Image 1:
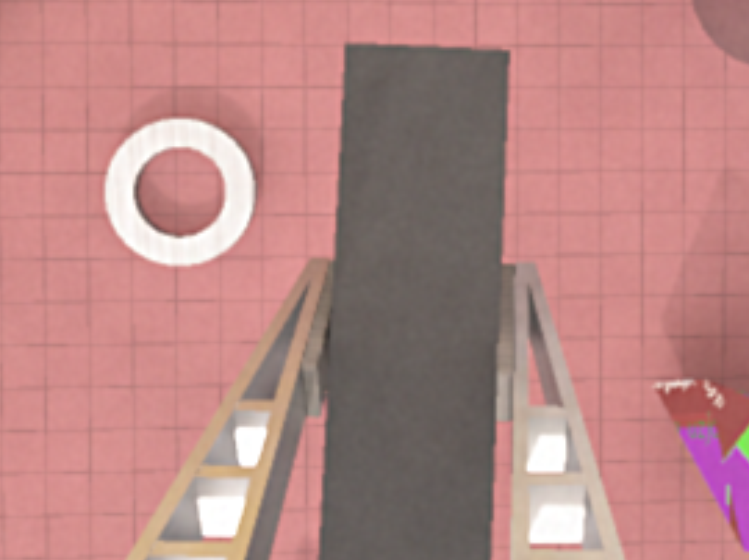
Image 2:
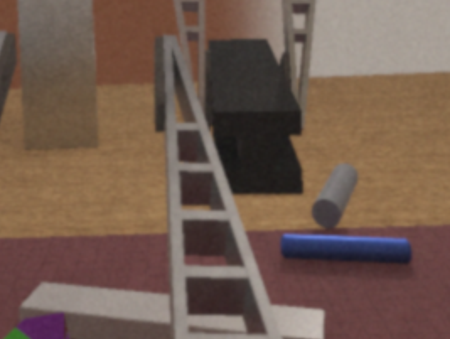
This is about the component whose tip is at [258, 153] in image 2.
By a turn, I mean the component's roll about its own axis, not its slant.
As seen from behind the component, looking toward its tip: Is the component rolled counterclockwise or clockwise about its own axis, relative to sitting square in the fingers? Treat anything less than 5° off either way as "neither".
neither
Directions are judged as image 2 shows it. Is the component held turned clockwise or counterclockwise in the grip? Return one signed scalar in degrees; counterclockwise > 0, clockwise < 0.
3
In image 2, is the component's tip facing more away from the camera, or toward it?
toward
